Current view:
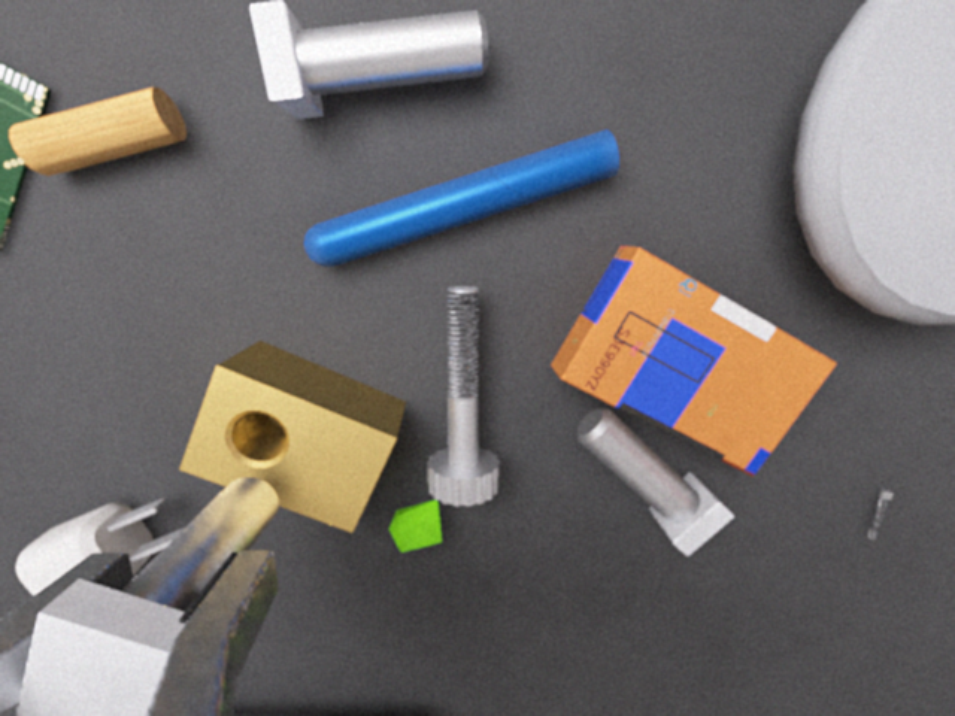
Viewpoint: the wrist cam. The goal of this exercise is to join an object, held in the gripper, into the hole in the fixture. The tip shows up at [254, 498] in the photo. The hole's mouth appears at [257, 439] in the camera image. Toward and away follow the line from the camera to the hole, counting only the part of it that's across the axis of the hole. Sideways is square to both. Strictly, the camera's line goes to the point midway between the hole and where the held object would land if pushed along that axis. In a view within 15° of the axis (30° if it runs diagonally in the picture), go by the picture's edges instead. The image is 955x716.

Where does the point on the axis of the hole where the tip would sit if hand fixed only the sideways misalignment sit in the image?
[247, 450]

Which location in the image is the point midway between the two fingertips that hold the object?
[184, 572]

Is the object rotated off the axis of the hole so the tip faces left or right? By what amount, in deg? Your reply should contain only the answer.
3 deg right

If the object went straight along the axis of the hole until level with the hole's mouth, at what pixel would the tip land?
[263, 485]

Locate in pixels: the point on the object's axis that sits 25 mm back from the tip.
[203, 557]

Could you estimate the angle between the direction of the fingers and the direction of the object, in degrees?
0

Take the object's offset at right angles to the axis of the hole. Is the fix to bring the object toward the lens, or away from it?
Toward the lens, 10.9 mm.

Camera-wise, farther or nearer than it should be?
Farther

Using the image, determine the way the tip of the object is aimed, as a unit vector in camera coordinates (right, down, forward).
[-0.01, -0.24, 0.97]
